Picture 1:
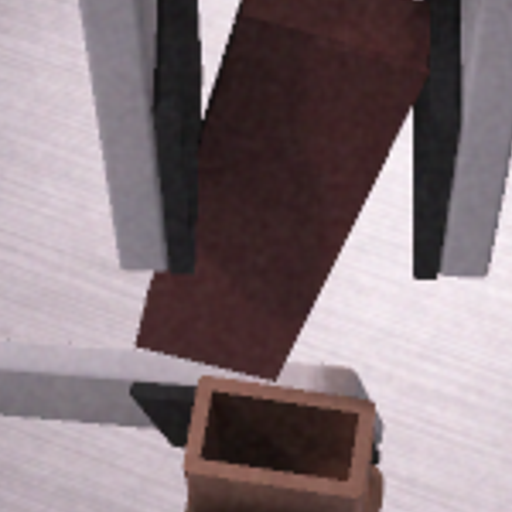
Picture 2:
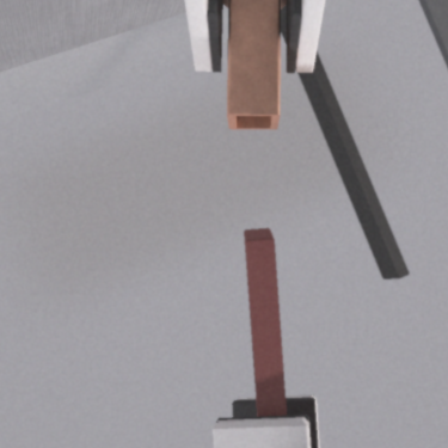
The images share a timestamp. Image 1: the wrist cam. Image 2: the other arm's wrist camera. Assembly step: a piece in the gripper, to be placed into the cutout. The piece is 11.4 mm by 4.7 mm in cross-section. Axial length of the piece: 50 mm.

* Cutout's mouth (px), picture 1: (279,436)
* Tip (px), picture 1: (210,339)
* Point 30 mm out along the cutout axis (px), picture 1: (274,316)
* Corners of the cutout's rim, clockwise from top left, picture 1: (212,390), (359,413), (348,481), (199,459)
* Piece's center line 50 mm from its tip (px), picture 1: (341,14)
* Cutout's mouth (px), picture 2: (253,122)
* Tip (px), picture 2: (258,233)
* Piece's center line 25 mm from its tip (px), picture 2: (268,378)
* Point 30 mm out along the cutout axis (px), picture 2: (251,293)
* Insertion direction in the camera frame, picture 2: [0.01, -0.99, 0.11]
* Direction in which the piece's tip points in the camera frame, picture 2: [-0.07, -0.99, -0.07]
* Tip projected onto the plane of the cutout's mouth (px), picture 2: (259,117)
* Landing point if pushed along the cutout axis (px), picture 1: (220,415)
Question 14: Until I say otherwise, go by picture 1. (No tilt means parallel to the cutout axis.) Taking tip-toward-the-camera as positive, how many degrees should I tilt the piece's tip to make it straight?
-2 degrees
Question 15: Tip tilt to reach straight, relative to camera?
2° away from the camera.
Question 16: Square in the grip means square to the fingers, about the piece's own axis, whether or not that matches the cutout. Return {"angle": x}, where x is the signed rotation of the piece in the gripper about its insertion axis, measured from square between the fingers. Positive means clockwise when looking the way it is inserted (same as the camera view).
{"angle": 10}
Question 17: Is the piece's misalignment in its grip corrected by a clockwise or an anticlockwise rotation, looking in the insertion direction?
Anticlockwise
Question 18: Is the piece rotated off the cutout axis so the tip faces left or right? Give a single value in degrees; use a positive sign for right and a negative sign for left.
-11
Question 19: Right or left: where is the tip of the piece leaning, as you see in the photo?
left
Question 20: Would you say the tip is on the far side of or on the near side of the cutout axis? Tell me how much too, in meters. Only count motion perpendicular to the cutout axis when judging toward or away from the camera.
Far side, 0.002 m
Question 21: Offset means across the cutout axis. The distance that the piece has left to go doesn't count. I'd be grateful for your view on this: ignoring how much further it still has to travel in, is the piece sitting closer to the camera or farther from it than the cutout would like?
farther
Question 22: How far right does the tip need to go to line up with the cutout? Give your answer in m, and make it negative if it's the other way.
0.005
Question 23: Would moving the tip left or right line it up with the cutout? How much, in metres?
Right, 0.005 m
